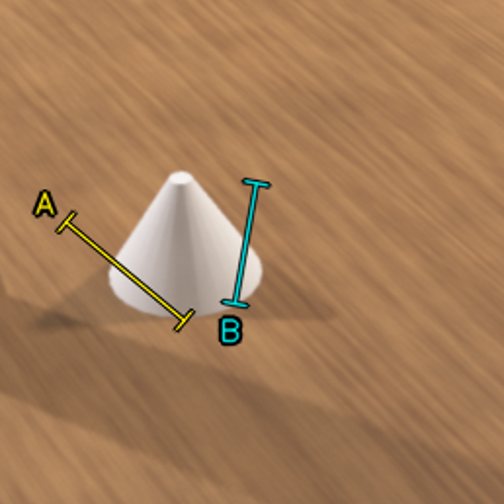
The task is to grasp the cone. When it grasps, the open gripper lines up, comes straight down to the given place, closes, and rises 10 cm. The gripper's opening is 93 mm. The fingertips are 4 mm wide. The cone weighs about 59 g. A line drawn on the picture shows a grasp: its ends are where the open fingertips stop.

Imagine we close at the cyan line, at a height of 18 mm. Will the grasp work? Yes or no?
No
